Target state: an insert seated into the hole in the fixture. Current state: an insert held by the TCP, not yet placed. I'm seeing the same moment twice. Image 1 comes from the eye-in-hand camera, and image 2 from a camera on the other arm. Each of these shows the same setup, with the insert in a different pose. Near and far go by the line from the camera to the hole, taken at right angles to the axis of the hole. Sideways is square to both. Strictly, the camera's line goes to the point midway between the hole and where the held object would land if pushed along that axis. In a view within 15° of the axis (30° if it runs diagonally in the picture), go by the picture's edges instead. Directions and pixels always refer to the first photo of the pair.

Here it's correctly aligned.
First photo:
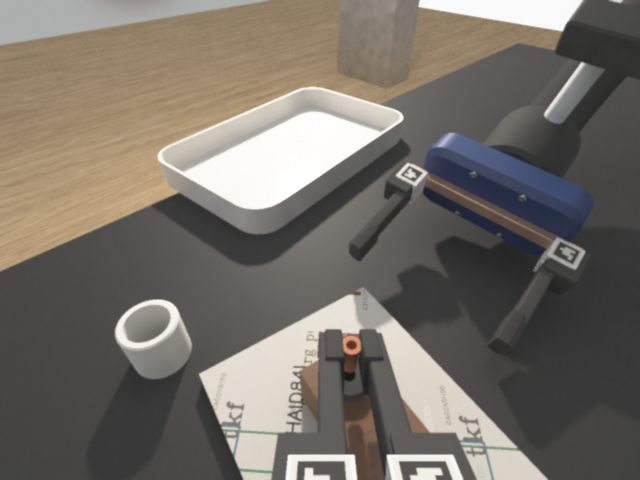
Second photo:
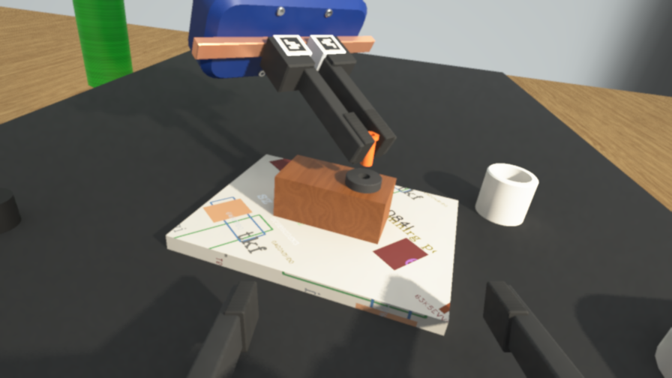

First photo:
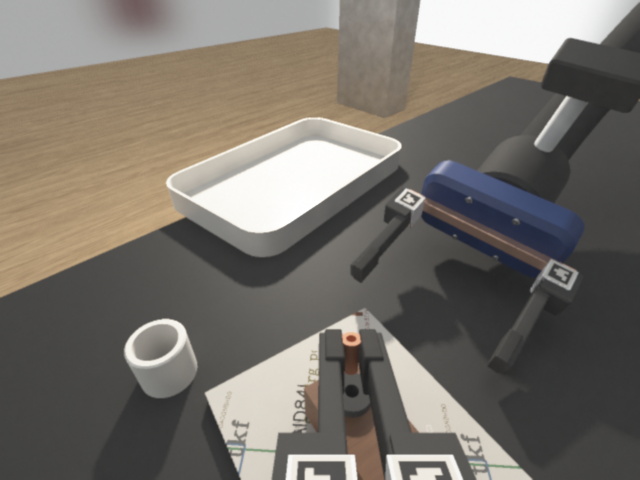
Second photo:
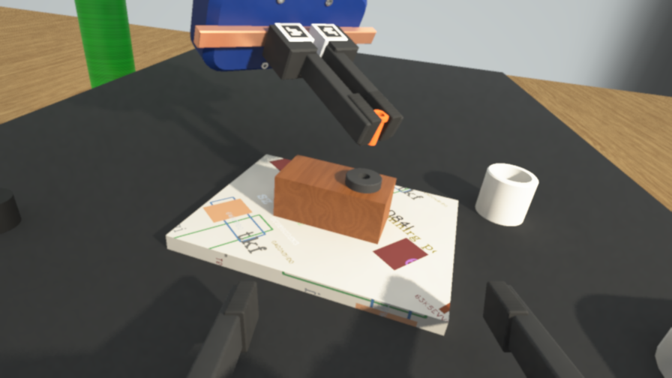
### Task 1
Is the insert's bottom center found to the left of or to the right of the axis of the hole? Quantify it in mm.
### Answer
left, 1.5 mm
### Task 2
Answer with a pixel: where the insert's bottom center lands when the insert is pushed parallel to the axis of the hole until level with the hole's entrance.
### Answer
(348, 393)
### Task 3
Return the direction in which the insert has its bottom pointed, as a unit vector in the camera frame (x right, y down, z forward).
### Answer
[0.02, 0.91, 0.42]
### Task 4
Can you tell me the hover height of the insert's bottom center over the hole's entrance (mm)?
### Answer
20.0 mm

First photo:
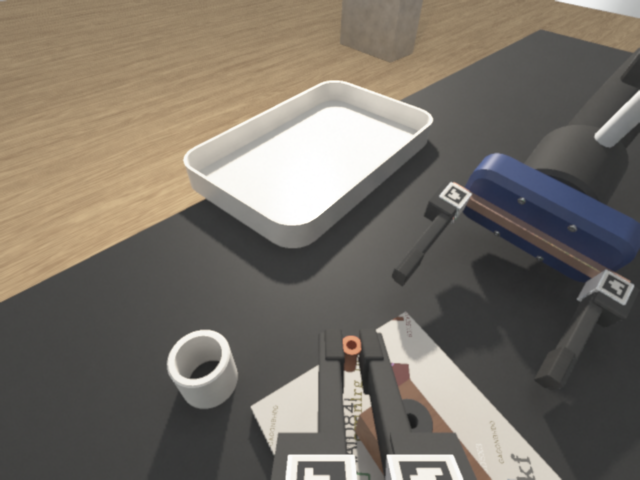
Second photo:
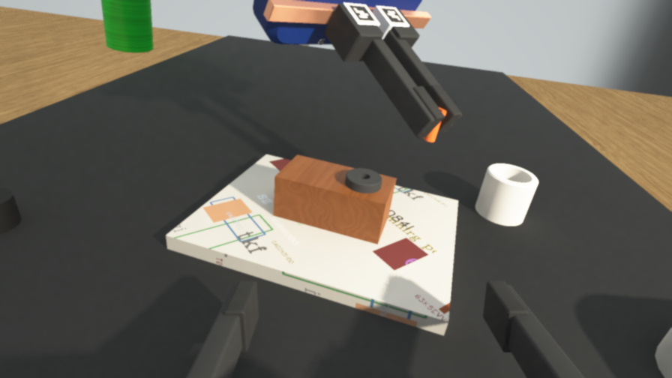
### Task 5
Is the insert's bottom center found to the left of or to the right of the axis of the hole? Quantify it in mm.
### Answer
left, 34.0 mm
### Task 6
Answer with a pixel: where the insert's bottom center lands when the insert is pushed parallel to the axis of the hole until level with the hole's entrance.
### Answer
(345, 386)
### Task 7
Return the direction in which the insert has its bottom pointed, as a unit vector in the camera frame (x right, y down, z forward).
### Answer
[0.00, 0.74, 0.67]
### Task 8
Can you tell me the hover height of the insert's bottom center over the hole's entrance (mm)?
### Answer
23.2 mm

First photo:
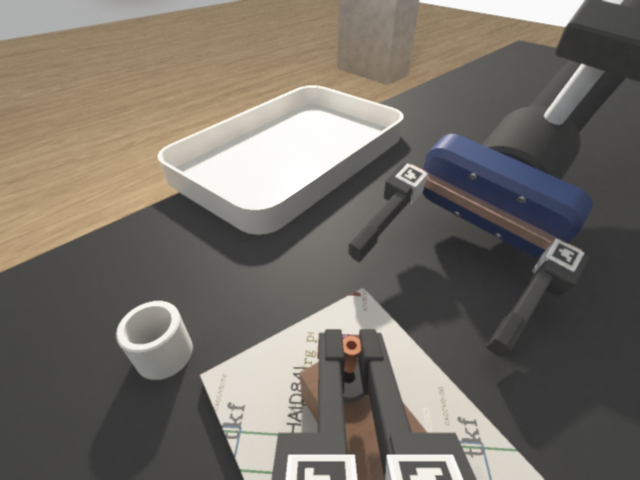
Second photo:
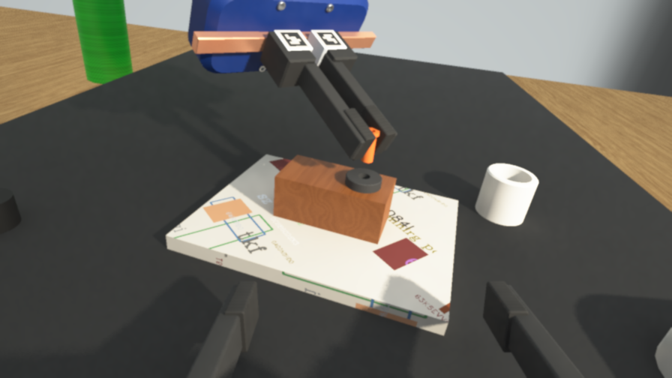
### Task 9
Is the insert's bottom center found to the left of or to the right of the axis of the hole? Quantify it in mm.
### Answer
0.0 mm
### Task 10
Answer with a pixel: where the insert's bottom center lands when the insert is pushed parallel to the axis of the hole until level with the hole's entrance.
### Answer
(348, 376)
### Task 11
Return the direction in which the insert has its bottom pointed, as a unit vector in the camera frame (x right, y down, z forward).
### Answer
[0.00, 0.73, 0.68]
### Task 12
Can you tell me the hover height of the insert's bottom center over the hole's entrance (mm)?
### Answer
9.9 mm

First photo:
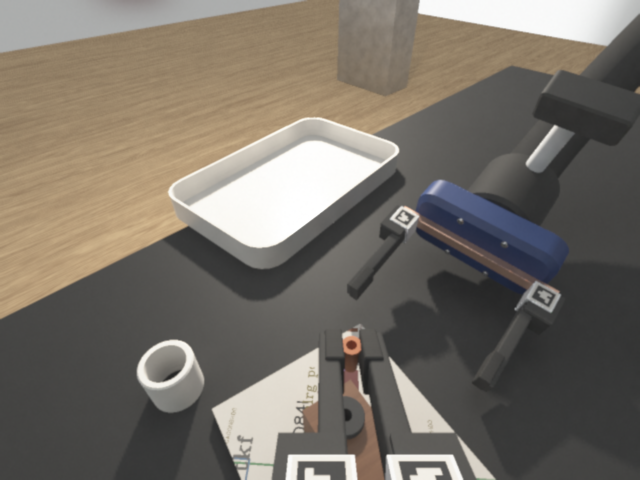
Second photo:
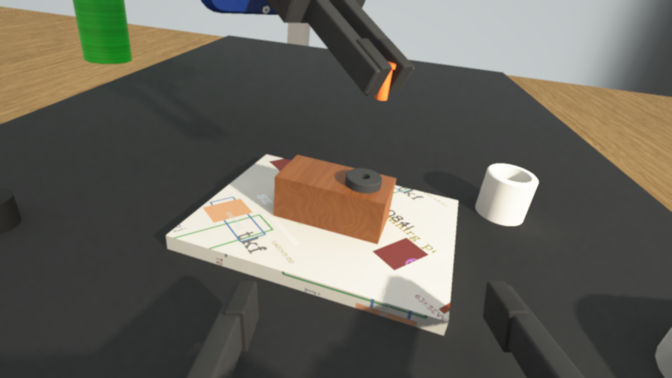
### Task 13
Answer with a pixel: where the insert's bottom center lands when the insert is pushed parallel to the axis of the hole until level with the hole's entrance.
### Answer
(345, 409)
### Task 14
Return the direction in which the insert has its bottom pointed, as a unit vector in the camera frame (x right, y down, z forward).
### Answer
[0.03, 0.74, 0.67]
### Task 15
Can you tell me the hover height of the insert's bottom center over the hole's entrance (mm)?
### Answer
45.6 mm

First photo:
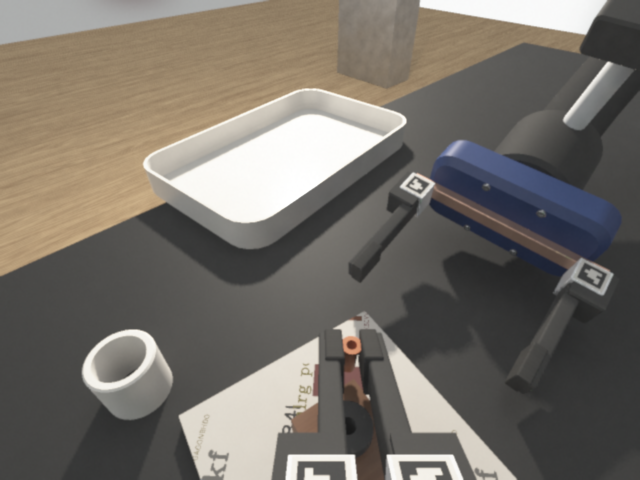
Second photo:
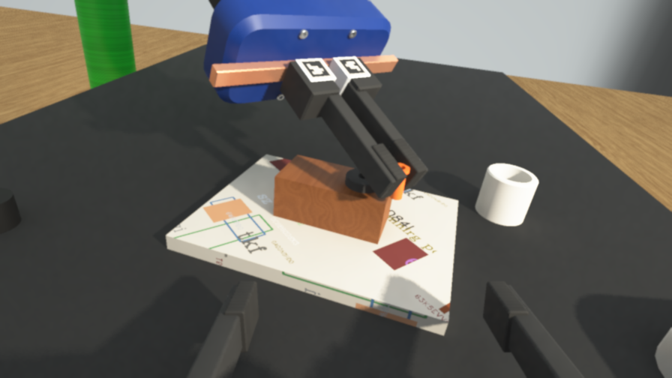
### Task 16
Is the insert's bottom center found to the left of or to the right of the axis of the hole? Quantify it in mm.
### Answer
left, 2.8 mm
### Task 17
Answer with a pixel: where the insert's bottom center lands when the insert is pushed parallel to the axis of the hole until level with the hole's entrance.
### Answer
(347, 366)
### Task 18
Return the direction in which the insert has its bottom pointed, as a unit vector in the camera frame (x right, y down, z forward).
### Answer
[-0.04, 0.74, 0.67]
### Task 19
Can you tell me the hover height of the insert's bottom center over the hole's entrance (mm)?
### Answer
0.3 mm
